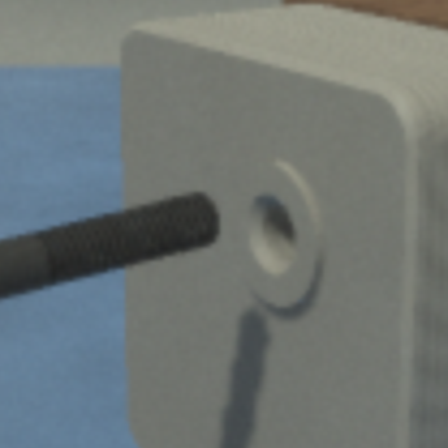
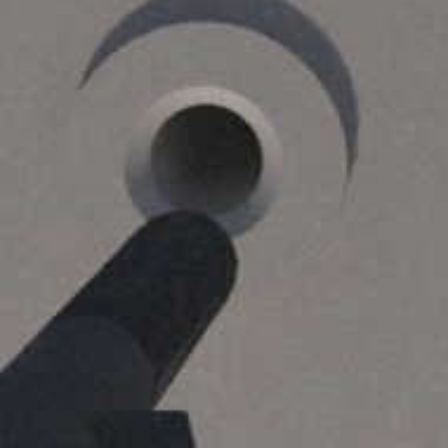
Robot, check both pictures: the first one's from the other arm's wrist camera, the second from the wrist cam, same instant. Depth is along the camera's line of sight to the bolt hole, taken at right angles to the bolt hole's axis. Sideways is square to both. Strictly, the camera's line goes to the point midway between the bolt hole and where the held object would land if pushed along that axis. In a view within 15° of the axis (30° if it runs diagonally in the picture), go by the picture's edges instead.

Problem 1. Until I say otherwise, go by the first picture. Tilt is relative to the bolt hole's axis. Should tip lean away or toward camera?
toward

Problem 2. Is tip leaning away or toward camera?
away

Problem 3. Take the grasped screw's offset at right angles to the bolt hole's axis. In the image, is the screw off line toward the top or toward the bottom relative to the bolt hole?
Toward the top

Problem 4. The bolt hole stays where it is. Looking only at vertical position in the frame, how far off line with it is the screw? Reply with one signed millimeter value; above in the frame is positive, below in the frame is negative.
+4.1 mm

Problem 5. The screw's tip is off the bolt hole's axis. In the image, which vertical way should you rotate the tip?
Down

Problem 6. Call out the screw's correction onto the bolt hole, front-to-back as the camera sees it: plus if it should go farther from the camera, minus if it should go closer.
+1.2 mm

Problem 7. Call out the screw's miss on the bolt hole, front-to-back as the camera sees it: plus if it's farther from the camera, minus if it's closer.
-1.2 mm

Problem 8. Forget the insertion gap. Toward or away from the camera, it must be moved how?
Away from the camera
